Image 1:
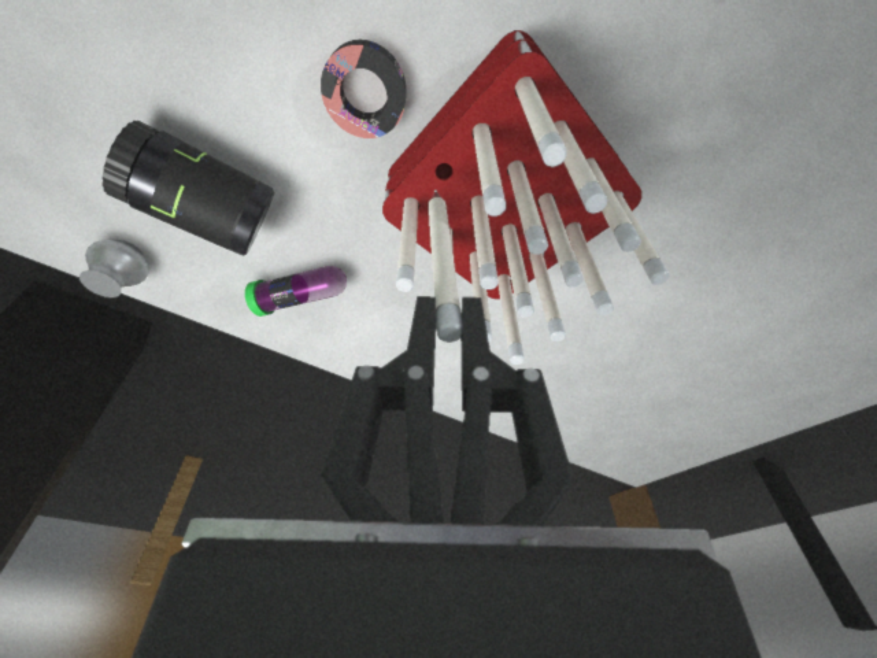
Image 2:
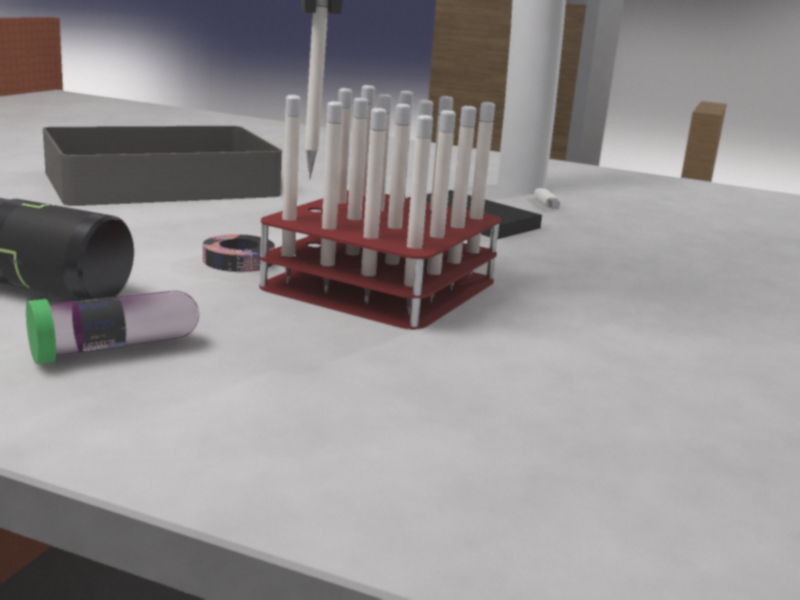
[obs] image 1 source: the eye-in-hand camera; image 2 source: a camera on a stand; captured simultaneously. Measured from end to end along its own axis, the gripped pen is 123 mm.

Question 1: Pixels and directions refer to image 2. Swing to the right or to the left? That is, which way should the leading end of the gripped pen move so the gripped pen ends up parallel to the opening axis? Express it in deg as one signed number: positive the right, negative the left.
1
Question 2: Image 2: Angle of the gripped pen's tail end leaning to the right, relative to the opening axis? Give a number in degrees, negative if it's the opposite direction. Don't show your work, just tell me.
1
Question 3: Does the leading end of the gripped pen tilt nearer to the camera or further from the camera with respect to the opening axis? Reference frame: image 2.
Nearer
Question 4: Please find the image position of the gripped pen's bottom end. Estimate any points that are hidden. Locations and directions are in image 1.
(435, 190)
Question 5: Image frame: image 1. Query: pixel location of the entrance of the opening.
(444, 171)
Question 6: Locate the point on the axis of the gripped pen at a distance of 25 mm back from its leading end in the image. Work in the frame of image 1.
(437, 209)
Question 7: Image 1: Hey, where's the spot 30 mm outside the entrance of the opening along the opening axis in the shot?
(444, 197)
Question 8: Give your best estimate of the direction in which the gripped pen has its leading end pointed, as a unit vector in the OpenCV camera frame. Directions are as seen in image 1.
[-0.05, -0.66, 0.75]
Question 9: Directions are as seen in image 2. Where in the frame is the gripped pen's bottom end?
(309, 179)
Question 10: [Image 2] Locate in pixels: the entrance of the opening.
(315, 209)
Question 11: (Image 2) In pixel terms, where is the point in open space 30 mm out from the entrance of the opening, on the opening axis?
(317, 166)
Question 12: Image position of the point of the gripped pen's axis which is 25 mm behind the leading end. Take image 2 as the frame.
(312, 142)
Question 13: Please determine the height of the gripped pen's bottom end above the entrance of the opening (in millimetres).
20.8
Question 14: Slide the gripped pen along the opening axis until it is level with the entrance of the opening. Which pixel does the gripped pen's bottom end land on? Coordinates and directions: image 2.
(308, 209)
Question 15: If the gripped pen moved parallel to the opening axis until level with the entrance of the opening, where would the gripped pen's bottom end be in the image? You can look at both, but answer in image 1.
(435, 173)
